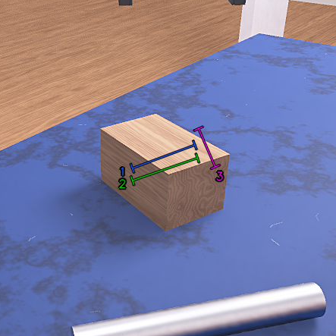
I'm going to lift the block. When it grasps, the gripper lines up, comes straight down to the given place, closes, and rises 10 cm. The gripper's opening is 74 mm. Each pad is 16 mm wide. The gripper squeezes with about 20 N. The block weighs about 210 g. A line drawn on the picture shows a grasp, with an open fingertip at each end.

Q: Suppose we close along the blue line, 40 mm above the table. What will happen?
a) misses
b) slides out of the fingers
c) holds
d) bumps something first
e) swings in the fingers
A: c
